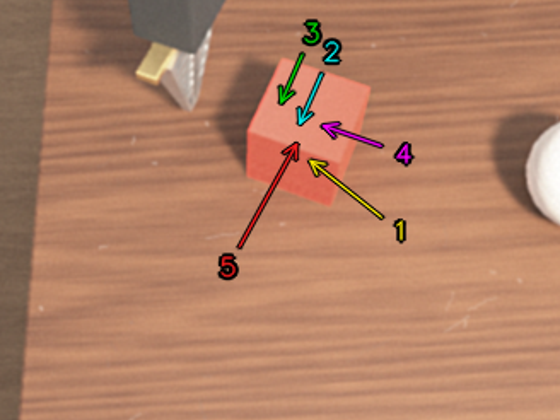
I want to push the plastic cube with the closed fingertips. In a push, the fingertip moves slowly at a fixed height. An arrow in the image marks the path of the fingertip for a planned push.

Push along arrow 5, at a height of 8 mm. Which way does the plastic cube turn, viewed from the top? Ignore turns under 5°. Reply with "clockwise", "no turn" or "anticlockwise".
clockwise
